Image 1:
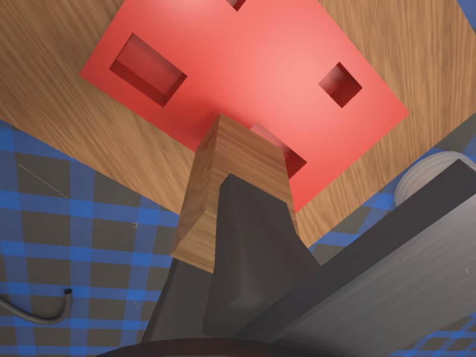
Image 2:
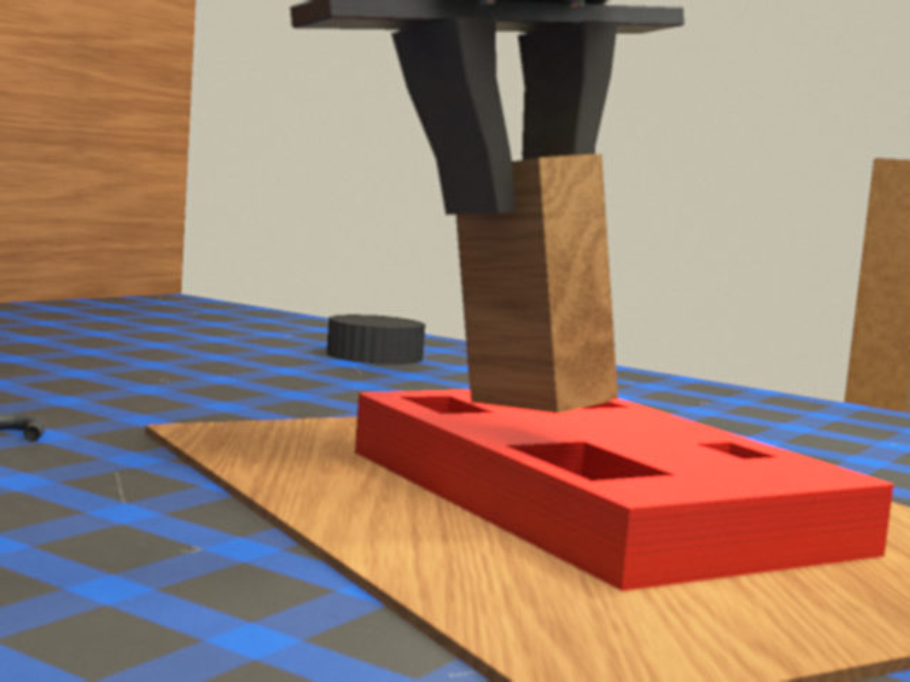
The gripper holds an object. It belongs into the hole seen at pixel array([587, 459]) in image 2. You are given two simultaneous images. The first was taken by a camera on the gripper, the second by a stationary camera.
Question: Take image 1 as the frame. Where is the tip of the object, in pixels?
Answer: (239, 149)
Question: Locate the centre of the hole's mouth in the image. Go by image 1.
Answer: (266, 160)
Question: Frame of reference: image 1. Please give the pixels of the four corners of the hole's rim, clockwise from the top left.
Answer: (257, 121), (307, 162), (273, 194), (222, 159)
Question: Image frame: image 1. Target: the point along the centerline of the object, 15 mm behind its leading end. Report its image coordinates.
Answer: (239, 165)
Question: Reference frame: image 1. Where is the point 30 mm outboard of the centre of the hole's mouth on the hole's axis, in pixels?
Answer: (278, 190)
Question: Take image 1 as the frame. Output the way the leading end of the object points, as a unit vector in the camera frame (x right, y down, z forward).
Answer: [0.02, -0.58, 0.81]
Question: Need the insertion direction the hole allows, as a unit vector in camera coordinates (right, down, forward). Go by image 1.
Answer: [-0.14, -0.55, 0.83]
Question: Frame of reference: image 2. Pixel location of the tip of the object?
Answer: (543, 400)
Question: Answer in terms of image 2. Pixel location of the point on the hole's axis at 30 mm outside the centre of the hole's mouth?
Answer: (597, 354)
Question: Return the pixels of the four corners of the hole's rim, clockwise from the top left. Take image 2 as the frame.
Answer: (503, 445), (584, 440), (676, 475), (591, 481)
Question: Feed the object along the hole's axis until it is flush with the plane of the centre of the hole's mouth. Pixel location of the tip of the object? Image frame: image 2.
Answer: (539, 441)
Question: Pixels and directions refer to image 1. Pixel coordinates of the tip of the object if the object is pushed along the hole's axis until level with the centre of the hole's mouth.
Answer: (236, 138)
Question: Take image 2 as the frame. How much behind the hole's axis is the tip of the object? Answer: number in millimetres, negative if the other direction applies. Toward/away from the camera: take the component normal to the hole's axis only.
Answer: +18.6
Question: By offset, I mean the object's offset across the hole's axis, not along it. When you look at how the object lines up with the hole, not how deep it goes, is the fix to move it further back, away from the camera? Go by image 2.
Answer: No
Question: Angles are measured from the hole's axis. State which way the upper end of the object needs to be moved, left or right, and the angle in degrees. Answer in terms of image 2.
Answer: Right, 9 degrees
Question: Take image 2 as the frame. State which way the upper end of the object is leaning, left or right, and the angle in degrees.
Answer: Left, 9 degrees
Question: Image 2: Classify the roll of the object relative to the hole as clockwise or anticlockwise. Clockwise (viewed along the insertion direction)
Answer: Anticlockwise
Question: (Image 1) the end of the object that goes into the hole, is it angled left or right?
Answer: right
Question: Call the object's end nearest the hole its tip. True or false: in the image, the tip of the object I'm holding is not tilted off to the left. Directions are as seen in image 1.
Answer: True
